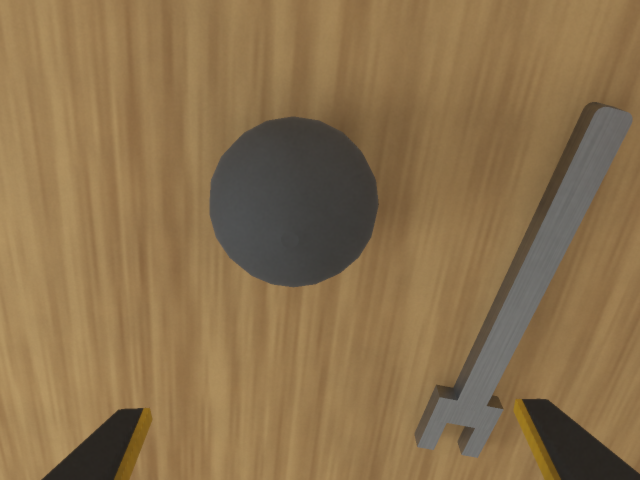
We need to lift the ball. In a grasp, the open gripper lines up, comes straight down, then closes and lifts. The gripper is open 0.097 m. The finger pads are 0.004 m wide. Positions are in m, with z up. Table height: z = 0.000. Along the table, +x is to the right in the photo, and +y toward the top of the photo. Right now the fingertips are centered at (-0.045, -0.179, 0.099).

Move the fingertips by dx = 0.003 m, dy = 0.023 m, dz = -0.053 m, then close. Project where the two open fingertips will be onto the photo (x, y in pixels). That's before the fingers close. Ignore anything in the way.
(197, 248) and (481, 240)

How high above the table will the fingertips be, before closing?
0.046 m

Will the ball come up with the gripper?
No
